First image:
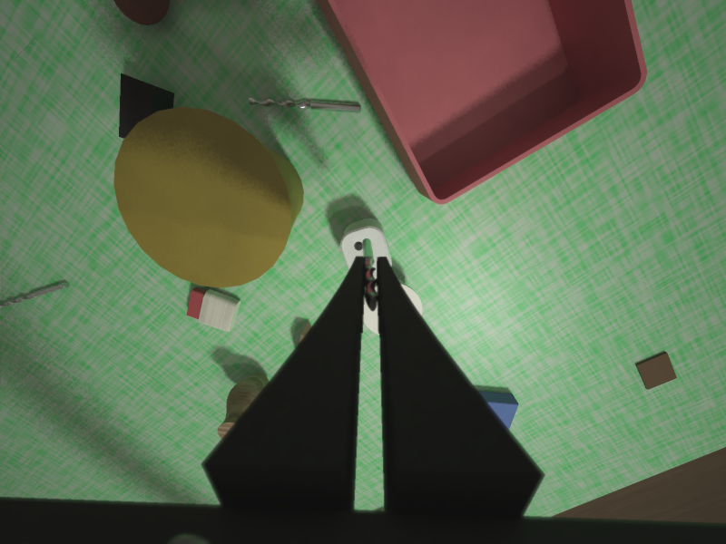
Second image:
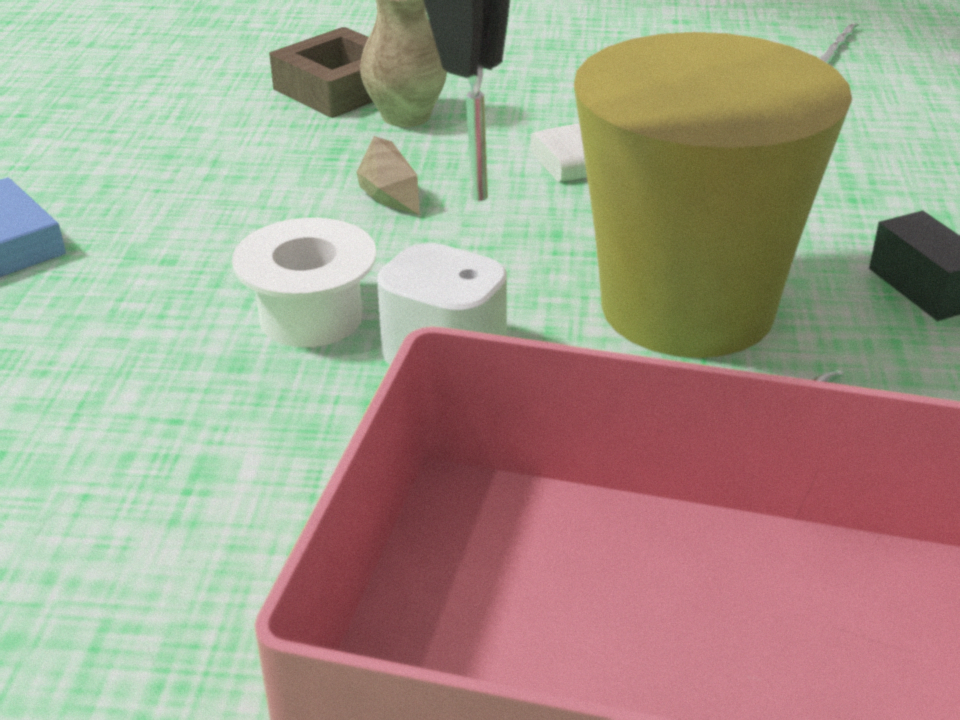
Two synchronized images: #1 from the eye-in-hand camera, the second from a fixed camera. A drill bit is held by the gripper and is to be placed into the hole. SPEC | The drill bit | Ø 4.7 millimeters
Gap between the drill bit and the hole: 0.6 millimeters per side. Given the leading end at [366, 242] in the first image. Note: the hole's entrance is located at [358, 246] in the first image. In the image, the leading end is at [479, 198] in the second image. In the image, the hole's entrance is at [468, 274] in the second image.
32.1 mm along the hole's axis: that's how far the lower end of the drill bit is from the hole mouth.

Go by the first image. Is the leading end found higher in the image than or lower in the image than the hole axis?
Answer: Higher
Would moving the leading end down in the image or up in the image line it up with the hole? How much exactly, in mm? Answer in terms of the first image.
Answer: Down, 11.1 mm
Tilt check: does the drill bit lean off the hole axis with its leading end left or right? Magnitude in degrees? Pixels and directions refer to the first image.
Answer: Left, 2 deg
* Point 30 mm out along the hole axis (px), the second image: [467, 184]
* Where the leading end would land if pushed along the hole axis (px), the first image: [367, 229]
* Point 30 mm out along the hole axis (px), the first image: [356, 261]
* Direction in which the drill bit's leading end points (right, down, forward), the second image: [0.04, 0.79, 0.62]
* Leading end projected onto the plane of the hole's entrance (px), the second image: [480, 296]
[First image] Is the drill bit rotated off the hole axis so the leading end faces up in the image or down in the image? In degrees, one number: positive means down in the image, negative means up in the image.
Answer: 0
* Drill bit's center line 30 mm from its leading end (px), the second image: [475, 98]
